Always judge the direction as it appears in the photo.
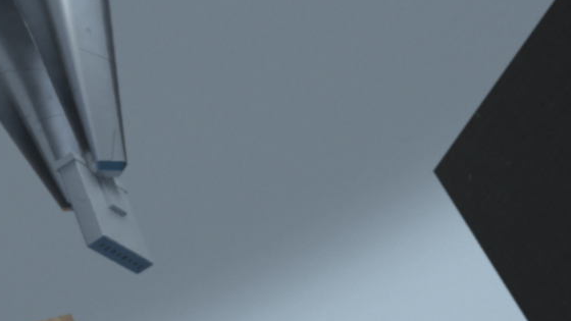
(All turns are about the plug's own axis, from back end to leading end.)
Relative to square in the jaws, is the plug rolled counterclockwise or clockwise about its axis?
clockwise
